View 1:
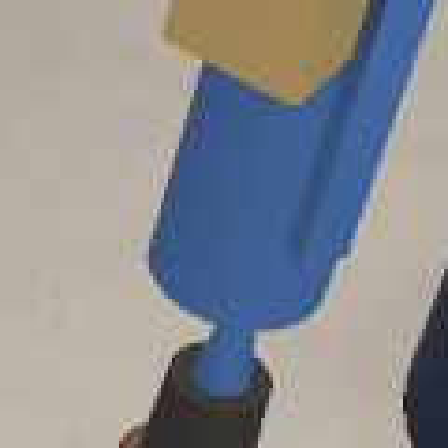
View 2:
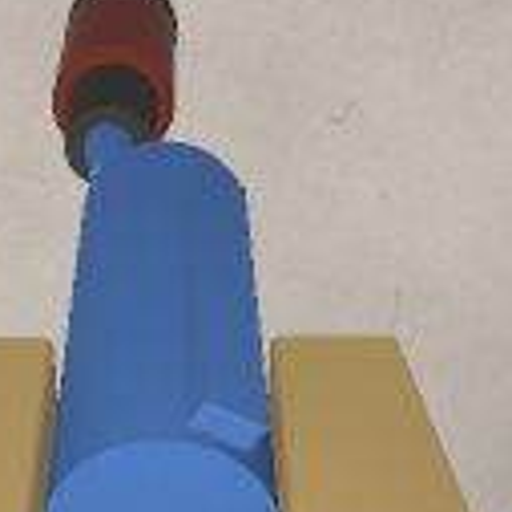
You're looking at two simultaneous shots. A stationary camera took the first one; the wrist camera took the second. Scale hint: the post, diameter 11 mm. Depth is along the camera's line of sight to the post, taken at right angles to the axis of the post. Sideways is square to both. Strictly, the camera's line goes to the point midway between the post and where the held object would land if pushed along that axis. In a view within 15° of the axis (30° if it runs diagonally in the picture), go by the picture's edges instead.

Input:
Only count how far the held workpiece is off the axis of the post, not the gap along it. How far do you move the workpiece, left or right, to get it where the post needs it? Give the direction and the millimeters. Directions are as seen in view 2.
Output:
6 mm left
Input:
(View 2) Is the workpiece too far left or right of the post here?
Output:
right
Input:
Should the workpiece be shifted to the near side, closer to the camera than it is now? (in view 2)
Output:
No
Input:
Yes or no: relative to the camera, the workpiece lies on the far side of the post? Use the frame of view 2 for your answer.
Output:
No
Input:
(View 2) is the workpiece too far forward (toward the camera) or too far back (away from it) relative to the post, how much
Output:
too far forward, 1 mm
